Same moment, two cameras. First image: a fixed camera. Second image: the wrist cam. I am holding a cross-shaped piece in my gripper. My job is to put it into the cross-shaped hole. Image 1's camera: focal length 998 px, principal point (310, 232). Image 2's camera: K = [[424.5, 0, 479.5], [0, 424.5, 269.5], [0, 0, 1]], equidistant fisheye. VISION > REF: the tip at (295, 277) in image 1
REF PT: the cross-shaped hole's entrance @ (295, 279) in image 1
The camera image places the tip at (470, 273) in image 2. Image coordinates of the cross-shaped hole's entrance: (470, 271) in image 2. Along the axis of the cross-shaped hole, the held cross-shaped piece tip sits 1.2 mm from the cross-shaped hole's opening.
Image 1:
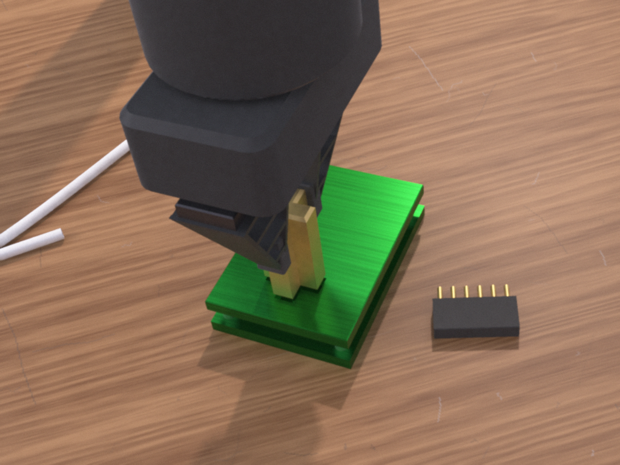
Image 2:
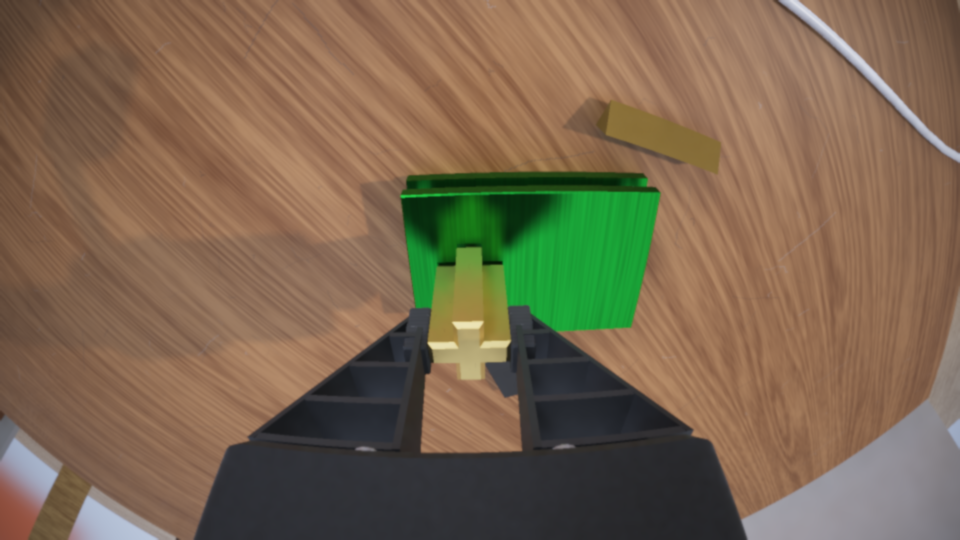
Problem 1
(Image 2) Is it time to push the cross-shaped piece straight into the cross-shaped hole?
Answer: Yes. It's lined up and straight, so push it straight in.
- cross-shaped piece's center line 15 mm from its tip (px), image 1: (290, 250)
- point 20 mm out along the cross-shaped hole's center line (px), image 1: (289, 243)
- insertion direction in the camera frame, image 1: [0.11, 0.68, 0.72]
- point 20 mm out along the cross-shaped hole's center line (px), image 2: (470, 309)
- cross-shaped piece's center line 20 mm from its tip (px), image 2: (470, 311)
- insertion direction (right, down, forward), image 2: [-0.01, -0.56, 0.83]
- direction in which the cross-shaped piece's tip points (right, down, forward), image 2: [-0.01, -0.56, 0.83]
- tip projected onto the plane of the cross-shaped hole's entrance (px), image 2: (470, 271)
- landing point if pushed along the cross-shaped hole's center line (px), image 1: (295, 279)
